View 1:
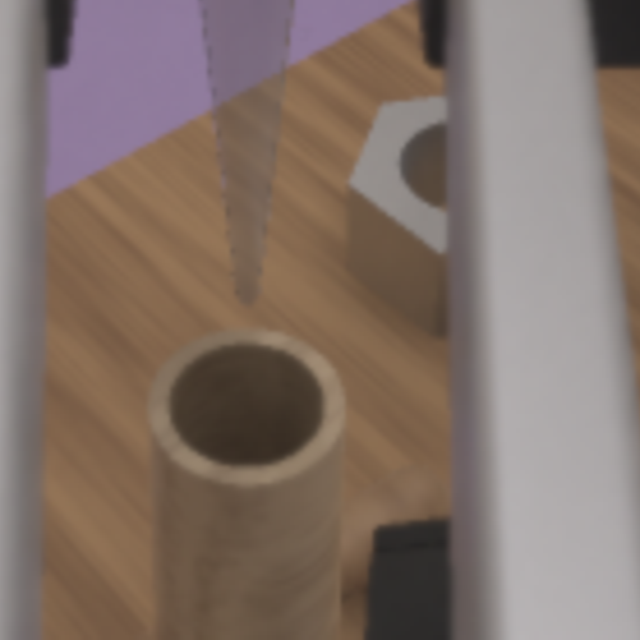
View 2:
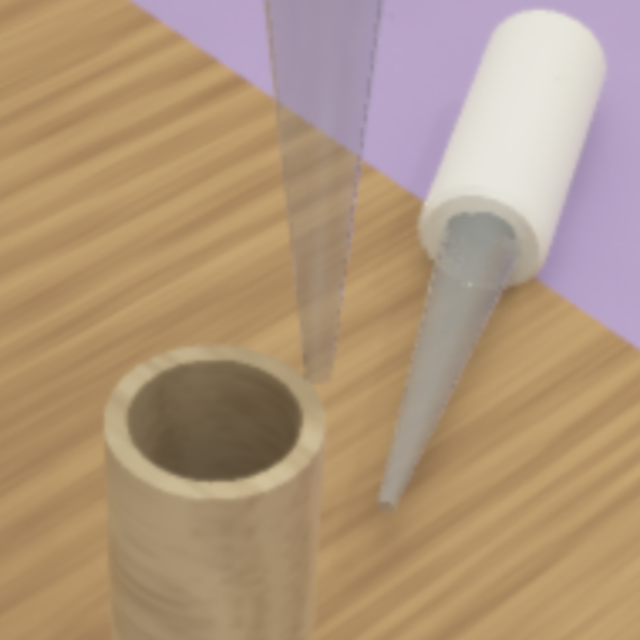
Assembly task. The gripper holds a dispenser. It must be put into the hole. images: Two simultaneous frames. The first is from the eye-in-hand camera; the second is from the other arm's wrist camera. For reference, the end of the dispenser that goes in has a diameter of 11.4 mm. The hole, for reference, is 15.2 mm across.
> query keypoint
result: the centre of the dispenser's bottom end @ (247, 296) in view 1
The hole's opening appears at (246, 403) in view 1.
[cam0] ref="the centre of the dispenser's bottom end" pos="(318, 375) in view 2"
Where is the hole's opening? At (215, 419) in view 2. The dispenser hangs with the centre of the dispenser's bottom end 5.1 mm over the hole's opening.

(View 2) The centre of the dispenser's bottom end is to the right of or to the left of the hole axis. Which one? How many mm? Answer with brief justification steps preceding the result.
Tip at (318, 375), hole at (215, 419)
Gap along the axis ≈ 5.1 mm
Pushed straight in, it lands at (316, 417)
Its miss has a component of 100.9 px right
Scale that way ≈ 11.58 px/mm
Offset = 100.9 / 11.58 = 8.7 mm
Answer: Right, 8.7 mm
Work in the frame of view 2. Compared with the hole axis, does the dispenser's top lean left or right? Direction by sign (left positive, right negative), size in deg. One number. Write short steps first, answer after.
Tip at (318, 375)
30 mm back along its center line: (322, 91)
If it were straight, that would be at (333, 91)
The difference has a component of 10.9 px left
At about 13.05 px/mm, that's 10.9 / 13.05 = 0.8 mm
Its top leans asin(0.8 / 30) = 2° that way, so its tip points right
Answer: 2
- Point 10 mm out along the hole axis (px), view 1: (246, 326)
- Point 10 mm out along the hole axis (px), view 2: (216, 333)
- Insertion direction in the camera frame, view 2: [-0.08, 0.73, 0.68]
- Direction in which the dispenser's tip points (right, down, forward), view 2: [-0.05, 0.73, 0.68]
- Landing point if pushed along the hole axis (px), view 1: (247, 334)
